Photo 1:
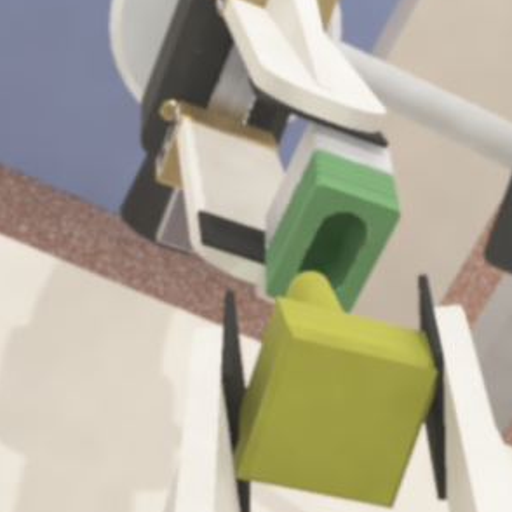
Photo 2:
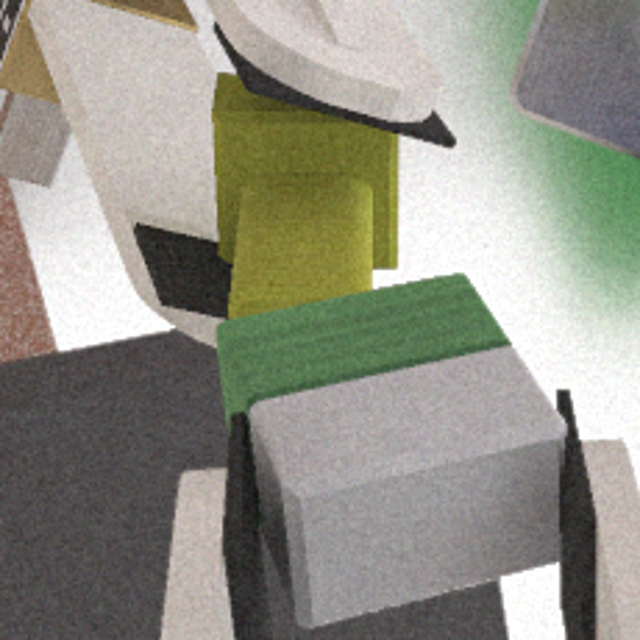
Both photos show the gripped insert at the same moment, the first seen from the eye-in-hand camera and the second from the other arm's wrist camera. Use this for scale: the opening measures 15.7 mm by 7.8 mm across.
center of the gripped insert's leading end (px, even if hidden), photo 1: (299, 315)
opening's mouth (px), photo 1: (332, 254)
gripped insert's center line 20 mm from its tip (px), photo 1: (323, 373)
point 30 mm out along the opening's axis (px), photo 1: (343, 377)
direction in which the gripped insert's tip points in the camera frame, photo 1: [-0.22, -0.25, 0.94]
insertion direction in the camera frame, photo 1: [-0.09, -0.49, 0.87]
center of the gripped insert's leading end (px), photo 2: (300, 317)
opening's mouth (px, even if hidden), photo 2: (350, 366)
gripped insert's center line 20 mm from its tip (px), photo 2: (306, 211)
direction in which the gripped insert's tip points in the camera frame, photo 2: [0.07, 0.52, -0.85]
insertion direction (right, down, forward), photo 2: [0.35, 0.47, -0.81]
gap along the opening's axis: 19 mm
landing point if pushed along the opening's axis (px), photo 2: (353, 423)
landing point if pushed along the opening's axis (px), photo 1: (296, 243)
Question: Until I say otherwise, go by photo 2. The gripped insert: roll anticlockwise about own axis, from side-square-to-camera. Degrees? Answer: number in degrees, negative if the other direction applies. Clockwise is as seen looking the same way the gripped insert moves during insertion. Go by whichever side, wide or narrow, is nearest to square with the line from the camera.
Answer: -4
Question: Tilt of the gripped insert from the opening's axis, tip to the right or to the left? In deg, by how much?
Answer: 16° left
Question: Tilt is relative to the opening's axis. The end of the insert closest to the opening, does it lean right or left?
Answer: It leans left.
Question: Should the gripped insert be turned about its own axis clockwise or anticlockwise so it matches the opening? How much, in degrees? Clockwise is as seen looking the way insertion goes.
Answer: 3° clockwise
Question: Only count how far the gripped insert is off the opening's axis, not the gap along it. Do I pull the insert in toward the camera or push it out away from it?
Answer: Pull it in toward the camera, 6 mm.
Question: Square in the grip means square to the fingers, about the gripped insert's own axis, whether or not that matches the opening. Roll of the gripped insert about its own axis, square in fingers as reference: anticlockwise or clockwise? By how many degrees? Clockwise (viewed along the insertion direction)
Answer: 22° clockwise
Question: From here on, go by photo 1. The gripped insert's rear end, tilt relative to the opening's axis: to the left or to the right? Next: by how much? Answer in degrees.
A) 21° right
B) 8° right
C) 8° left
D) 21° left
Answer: B
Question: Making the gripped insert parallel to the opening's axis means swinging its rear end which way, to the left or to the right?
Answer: left
